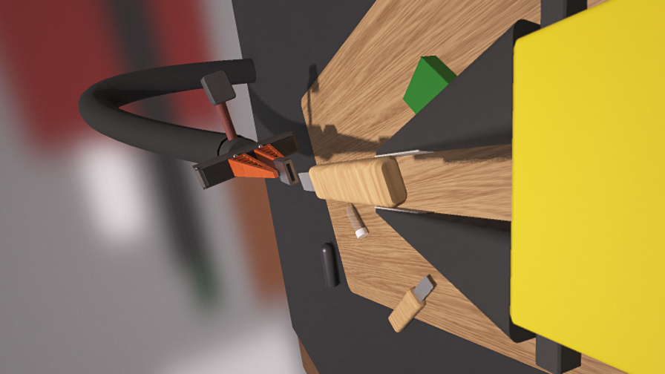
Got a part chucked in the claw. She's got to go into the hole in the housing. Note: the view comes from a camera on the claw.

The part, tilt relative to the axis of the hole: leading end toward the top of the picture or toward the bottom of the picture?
down
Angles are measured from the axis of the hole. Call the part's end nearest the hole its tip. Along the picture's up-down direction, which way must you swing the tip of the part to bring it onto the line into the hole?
Upward
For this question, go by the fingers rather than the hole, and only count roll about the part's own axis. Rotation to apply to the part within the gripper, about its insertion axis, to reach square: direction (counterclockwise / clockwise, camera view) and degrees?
clockwise, 22°
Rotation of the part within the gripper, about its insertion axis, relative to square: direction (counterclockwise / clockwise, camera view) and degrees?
counterclockwise, 22°
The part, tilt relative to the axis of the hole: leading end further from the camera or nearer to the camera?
further
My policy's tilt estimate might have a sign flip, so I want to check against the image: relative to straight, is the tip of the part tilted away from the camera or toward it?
The tip is tilted away from the camera.
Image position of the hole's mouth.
[290, 172]
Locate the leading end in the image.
[301, 181]
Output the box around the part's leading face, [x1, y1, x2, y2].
[298, 173, 304, 189]
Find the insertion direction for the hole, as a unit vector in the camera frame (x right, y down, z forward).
[-0.46, -0.16, 0.87]
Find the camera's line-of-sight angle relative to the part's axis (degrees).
19
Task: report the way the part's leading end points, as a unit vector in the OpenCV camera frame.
[-0.42, -0.02, 0.91]
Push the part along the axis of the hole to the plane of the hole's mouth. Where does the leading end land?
[290, 177]
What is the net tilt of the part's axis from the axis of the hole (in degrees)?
9
